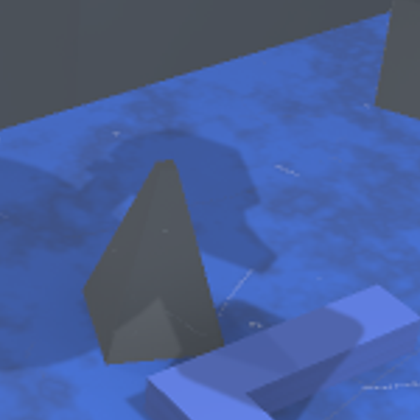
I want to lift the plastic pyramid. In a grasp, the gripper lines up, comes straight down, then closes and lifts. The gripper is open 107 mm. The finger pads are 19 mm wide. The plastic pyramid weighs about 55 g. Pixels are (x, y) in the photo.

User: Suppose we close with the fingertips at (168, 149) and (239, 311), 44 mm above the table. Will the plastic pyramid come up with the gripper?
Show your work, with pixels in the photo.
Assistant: Way in: clear.
The fingers overlap it by 17 mm from their tips.
Width at the pads: 21 mm
Once gripped, the pads press on it about 15° from head-on.
Weight: about 55 g
Center of mass: (156, 279), 8 mm horizontally from the middle of where it's gripped
The pads can hold that.
Answer: Yes.
